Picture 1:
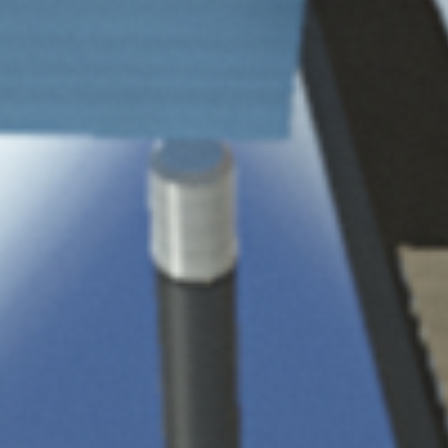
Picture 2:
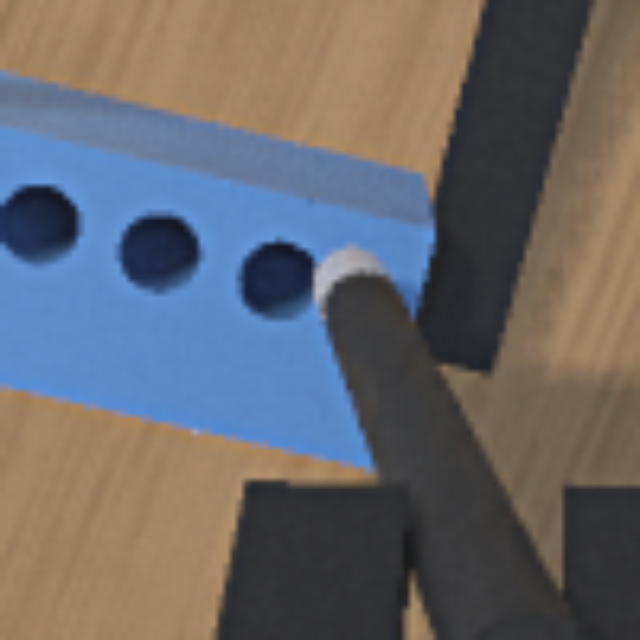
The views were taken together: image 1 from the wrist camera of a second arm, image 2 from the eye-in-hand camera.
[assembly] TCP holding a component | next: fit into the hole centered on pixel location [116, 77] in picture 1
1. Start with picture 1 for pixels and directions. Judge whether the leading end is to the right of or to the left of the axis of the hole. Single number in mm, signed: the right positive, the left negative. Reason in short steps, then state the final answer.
Leading end at [191, 151], hole at [116, 77]
Gap along the axis ≈ 6.8 mm
Pushed straight in, it lands at [194, 96]
Its miss has a component of 79.3 px to the right
Scale that way ≈ 9.78 px/mm
Offset = 79.3 / 9.78 = 8.1 mm
Answer: 8.1

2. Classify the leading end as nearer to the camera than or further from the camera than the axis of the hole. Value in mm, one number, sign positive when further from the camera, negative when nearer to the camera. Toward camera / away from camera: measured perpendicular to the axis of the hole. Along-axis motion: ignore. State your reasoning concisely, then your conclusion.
Leading end at [191, 151], hole at [116, 77]
Gap along the axis ≈ 6.8 mm
Pushed straight in, it lands at [194, 96]
Its miss has a component of 11.3 px nearer to the camera
Scale that way ≈ 5.69 px/mm
Offset = 11.3 / 5.69 = 2.0 mm
Answer: -2.0

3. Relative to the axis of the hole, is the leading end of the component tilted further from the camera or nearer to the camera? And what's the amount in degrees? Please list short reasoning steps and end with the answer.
Leading end at [191, 151]
30 mm back along its center line: [199, 380]
If it were straight, that would be at [175, 378]
The difference has a component of 0.1 px nearer to the camera
At about 6.91 px/mm, that's 0.1 / 6.91 = 0.0 mm
Its tail end leans asin(0.0 / 30) = 0° that way
Answer: 0°
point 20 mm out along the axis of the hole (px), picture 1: [108, 234]
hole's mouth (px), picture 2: [279, 281]
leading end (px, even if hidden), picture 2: [351, 284]
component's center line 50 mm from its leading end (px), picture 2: [401, 398]
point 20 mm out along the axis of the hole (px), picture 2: [273, 318]
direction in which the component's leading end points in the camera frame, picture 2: [-0.16, -0.17, 0.97]
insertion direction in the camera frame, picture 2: [-0.07, -0.16, 0.98]
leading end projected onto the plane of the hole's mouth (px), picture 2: [350, 272]

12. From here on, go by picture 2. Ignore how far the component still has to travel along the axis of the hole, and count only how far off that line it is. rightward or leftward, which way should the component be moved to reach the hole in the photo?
leftward

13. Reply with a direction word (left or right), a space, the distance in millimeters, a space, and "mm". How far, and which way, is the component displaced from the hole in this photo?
right 8.3 mm
